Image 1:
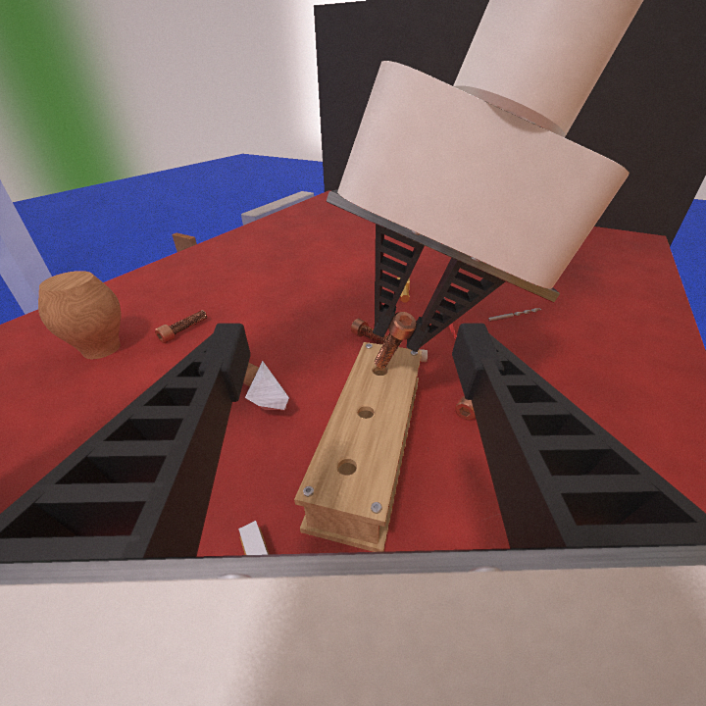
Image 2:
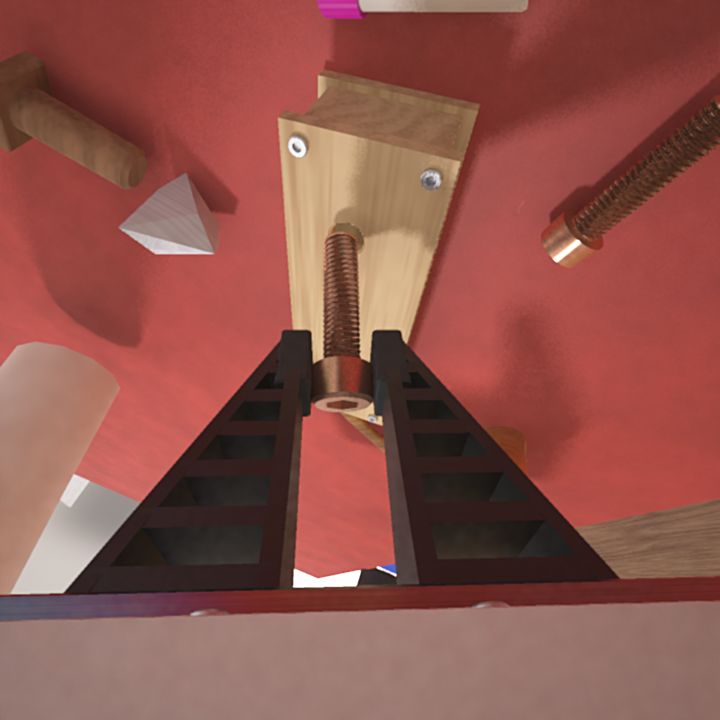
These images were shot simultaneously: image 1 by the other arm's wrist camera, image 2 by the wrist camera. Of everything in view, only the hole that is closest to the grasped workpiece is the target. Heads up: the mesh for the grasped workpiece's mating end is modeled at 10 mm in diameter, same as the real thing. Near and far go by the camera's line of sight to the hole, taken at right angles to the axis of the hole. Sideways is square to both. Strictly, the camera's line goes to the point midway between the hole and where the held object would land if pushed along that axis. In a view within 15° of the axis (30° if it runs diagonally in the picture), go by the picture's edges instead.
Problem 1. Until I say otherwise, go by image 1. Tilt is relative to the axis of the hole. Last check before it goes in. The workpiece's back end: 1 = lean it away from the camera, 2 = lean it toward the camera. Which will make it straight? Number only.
1

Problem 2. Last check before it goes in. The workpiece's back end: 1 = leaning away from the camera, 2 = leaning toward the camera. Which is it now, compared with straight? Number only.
2

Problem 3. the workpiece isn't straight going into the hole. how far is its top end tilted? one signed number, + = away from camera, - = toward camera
-17°

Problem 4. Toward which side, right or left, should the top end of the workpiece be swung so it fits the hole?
left

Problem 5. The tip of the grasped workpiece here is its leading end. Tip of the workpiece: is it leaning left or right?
Left.

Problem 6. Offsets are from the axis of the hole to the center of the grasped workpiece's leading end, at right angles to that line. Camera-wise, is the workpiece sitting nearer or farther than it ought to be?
farther

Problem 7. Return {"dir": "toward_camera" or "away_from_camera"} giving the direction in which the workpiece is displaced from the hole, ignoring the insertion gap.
{"dir": "away_from_camera"}

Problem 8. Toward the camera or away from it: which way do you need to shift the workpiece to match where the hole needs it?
Toward
